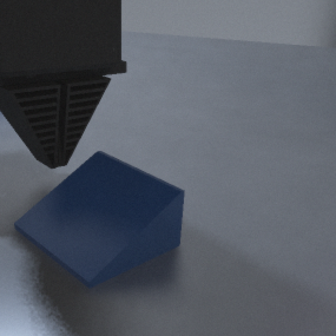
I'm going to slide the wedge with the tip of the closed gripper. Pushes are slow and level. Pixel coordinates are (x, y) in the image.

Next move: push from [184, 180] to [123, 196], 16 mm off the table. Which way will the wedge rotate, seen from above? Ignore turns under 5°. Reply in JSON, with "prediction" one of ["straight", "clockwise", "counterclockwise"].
{"prediction": "straight"}
